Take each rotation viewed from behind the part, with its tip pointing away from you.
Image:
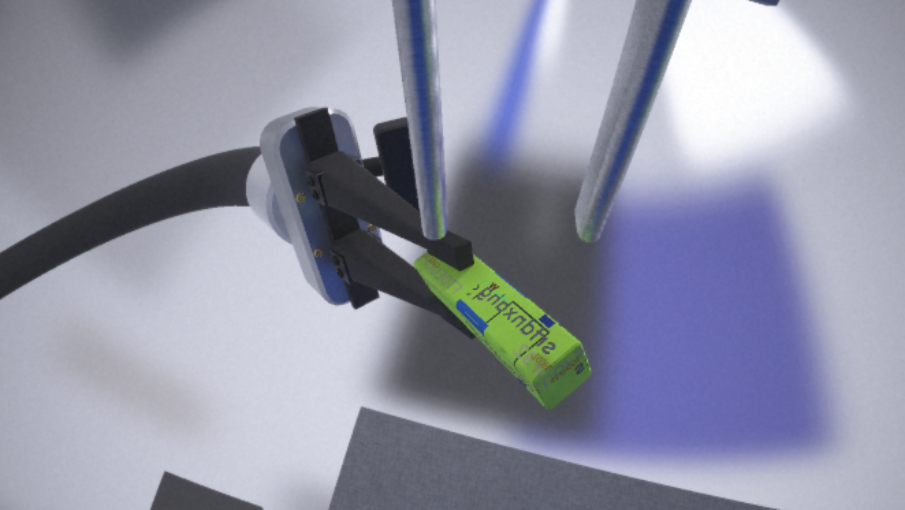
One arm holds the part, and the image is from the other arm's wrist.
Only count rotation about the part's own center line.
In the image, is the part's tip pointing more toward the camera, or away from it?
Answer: Toward
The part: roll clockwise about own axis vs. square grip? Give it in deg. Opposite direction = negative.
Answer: +19
